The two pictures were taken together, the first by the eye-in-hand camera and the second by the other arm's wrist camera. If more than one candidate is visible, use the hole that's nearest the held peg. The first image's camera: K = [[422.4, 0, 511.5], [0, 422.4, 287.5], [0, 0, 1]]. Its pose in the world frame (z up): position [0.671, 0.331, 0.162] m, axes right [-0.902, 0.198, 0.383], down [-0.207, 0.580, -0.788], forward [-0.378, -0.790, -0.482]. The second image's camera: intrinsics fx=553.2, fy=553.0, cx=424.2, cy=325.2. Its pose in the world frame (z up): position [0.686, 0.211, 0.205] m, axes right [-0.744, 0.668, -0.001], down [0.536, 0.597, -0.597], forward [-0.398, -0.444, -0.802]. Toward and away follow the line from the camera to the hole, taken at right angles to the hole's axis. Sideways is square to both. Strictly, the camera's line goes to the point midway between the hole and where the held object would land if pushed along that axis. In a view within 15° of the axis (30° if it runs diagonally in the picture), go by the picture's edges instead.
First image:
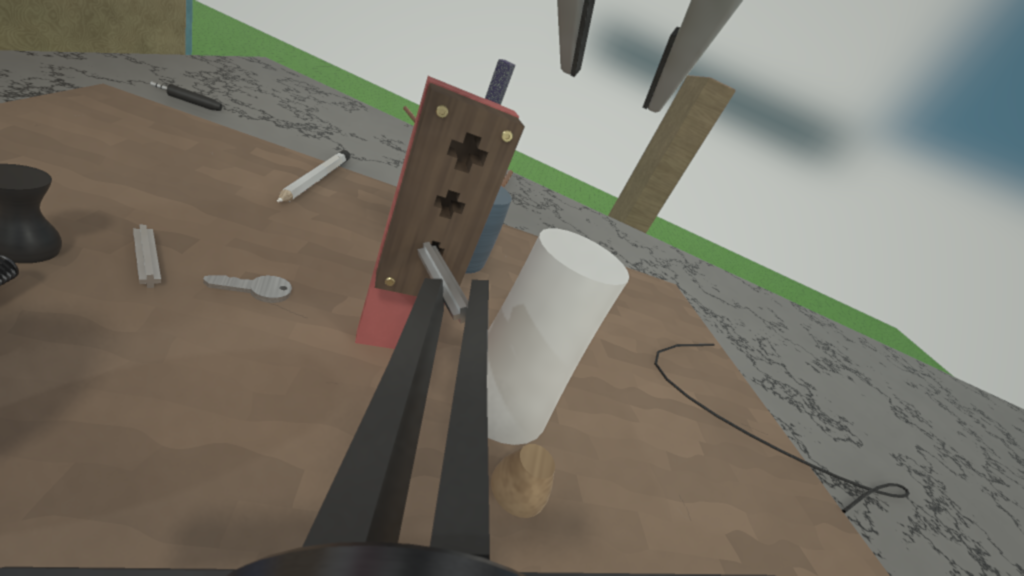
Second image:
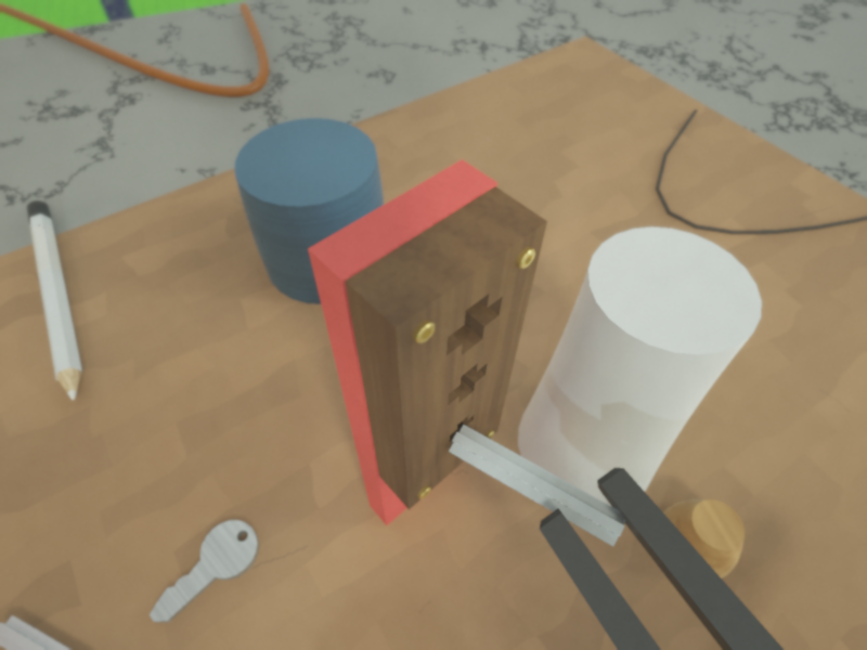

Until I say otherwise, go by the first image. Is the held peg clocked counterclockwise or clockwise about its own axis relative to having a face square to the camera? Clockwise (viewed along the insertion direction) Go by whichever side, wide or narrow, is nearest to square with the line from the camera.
clockwise

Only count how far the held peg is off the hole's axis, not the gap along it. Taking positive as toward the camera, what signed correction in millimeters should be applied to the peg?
-1.1 mm

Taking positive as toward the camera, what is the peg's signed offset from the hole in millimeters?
+1.1 mm

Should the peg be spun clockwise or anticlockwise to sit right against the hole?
clockwise

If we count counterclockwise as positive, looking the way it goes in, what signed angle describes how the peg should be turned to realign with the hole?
-20°

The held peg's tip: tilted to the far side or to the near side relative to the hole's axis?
near side

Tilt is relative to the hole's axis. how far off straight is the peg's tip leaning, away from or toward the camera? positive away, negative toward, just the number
-5°

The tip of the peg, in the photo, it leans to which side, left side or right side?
left
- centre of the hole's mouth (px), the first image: (433, 250)
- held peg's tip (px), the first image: (426, 249)
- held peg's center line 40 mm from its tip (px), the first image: (459, 308)
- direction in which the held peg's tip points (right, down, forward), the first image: [-0.44, -0.60, 0.67]
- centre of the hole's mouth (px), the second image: (462, 428)
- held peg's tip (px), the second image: (457, 438)
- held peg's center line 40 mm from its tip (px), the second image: (604, 522)
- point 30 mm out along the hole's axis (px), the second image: (550, 513)
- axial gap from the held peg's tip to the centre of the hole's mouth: 1.2 mm
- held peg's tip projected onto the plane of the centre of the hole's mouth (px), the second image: (453, 435)
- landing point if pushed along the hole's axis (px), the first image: (426, 248)
